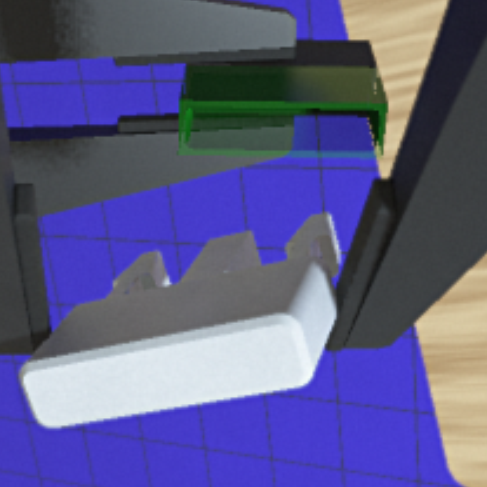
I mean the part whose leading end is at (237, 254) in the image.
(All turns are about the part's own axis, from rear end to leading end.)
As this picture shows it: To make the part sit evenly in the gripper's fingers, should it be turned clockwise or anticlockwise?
Clockwise
